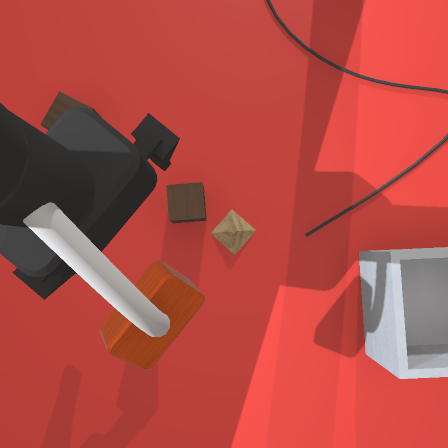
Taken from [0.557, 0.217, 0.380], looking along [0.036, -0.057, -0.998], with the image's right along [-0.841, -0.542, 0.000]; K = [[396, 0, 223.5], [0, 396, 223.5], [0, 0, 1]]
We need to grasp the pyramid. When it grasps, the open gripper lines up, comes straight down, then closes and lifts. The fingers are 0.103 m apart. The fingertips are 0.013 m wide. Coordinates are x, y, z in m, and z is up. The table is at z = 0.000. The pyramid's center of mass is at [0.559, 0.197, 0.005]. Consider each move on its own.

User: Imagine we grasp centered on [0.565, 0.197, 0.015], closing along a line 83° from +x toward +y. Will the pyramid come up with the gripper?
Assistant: No

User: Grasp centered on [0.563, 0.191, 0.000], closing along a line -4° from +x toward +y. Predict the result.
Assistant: A finger hits the cube on the way in.
